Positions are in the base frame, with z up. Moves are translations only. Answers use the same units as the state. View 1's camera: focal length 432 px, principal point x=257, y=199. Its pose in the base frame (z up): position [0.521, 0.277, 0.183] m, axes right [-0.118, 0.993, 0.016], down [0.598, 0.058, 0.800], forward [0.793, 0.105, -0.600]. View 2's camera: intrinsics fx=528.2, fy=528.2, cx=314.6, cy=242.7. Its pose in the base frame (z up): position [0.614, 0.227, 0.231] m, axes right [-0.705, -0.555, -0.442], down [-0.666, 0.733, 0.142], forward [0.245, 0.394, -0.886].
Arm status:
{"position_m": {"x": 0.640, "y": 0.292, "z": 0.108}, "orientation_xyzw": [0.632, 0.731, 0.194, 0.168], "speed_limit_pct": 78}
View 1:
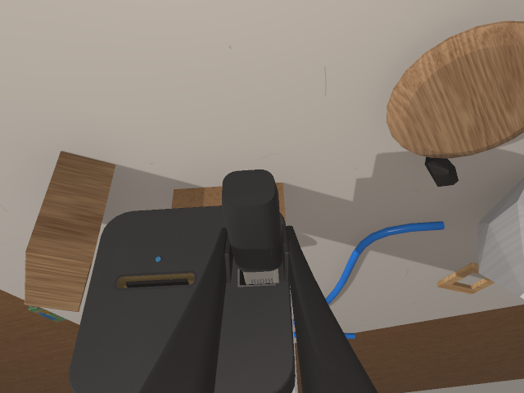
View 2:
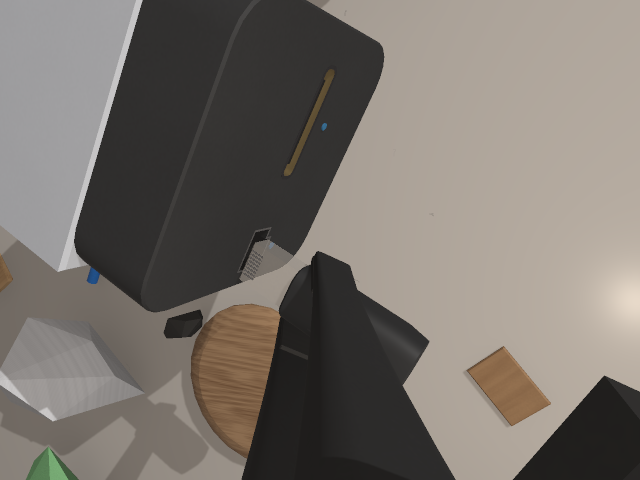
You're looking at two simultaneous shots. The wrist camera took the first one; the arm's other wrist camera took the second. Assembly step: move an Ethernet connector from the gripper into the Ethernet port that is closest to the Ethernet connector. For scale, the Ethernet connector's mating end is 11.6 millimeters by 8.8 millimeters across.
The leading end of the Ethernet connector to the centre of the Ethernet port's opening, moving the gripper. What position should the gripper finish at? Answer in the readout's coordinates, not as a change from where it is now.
{"x": 0.641, "y": 0.290, "z": 0.107}
